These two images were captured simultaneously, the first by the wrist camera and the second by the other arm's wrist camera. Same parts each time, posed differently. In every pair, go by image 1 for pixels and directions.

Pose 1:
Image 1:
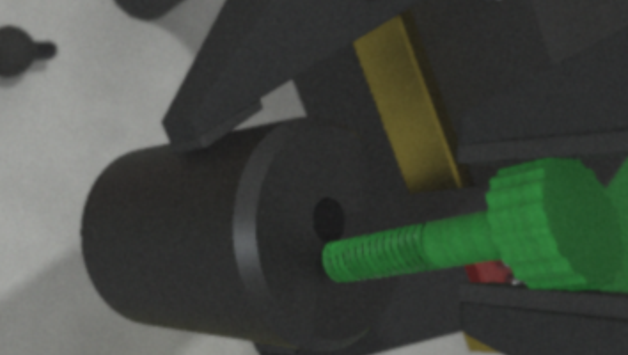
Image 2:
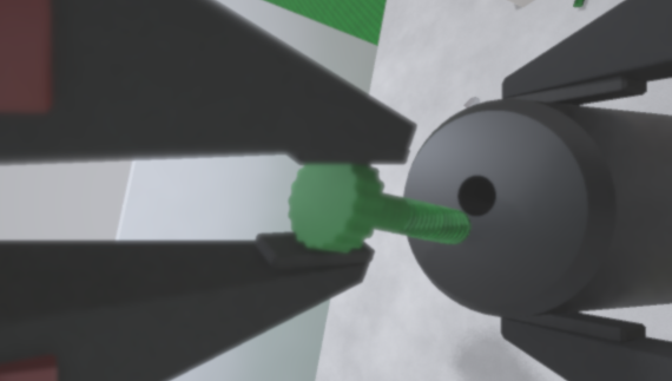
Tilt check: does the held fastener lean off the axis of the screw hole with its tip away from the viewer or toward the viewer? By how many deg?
0 degrees
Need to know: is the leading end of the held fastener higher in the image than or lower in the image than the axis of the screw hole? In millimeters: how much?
6.0 mm lower
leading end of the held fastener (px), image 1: (336, 262)
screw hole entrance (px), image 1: (329, 220)
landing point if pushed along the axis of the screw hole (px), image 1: (329, 262)
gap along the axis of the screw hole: 1.0 mm

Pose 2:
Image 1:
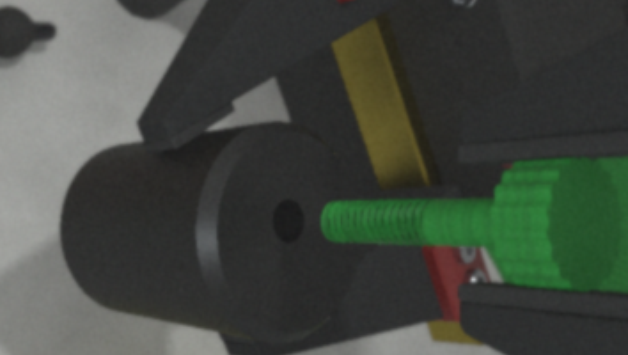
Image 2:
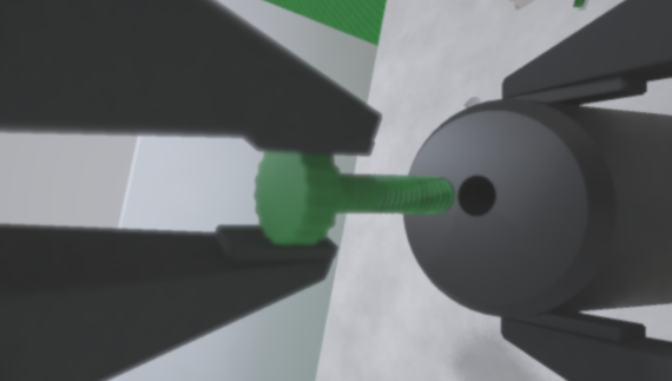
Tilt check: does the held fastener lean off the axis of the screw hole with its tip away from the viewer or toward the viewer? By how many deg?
0 degrees
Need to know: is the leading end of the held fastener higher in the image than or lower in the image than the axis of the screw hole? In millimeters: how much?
0.0 mm
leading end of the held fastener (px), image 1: (334, 221)
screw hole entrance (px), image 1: (288, 221)
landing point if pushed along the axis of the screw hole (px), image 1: (288, 221)
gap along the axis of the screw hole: 7.5 mm

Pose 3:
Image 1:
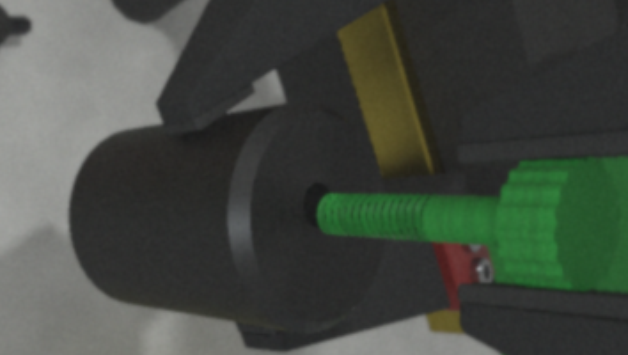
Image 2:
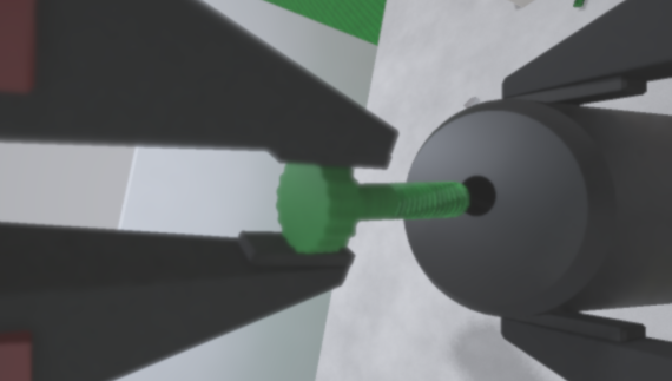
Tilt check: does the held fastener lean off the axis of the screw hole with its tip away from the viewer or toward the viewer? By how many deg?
0 degrees
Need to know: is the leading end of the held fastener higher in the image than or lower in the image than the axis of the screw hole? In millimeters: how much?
1.3 mm lower
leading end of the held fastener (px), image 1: (329, 213)
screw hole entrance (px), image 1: (318, 205)
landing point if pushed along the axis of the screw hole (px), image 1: (312, 214)
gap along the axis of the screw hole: 2.5 mm

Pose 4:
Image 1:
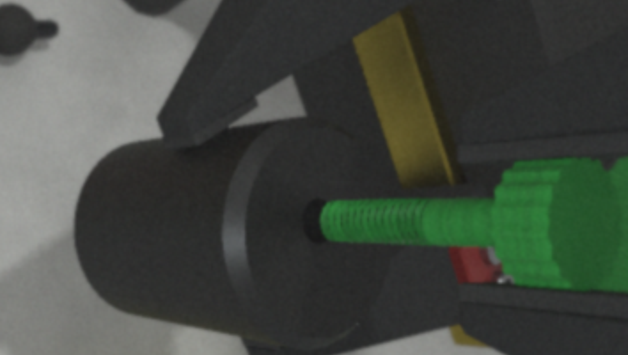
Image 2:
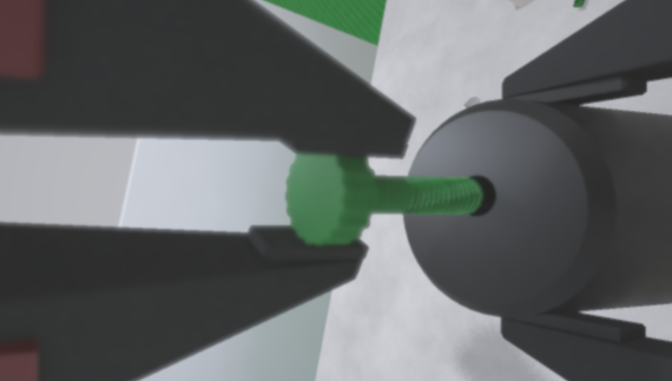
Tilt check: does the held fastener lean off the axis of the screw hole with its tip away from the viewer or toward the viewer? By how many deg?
0 degrees
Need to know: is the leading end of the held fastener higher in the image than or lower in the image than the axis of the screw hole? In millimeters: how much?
0.1 mm higher
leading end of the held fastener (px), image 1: (333, 220)
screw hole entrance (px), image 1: (318, 221)
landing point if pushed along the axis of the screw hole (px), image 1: (319, 220)
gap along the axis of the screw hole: 2.2 mm

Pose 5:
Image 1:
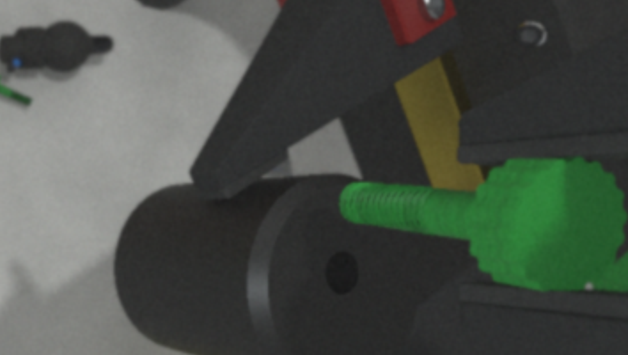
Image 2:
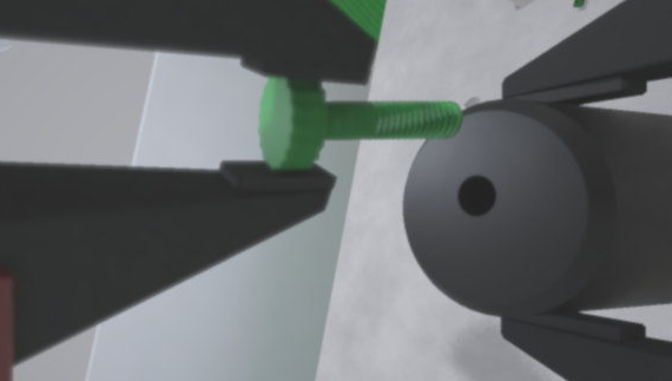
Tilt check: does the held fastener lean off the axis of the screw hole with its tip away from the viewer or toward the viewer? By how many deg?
7 degrees away
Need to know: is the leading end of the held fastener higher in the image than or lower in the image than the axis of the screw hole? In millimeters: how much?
10.7 mm higher
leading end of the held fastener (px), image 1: (355, 202)
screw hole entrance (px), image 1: (342, 272)
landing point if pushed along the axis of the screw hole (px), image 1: (318, 202)
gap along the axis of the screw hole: 6.4 mm
